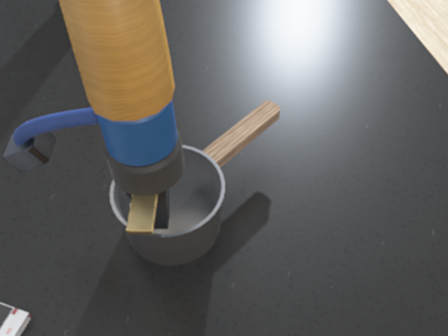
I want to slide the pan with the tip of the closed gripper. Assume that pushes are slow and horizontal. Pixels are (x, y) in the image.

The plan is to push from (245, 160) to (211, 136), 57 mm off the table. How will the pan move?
It slides, and turns counterclockwise by about 25° (seen from above).
